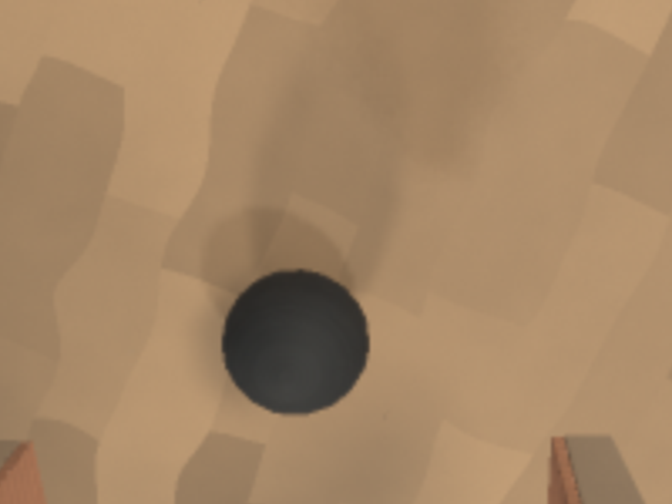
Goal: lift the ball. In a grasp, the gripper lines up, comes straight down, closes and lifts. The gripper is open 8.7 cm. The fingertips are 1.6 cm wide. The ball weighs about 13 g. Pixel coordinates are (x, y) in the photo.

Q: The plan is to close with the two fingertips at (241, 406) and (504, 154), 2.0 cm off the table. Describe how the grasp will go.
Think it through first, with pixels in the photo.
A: Way in: clear.
The fingers overlap it by 1.5 cm from their tips.
Width at the pads: 3.2 cm
Once gripped, the pads press on it about 10° from head-on.
Weight: about 13 g
Center of mass: (296, 341), 0.1 cm horizontally from the middle of where it's gripped
The pads can hold that.
Answer: It's held firmly, and lifts cleanly.
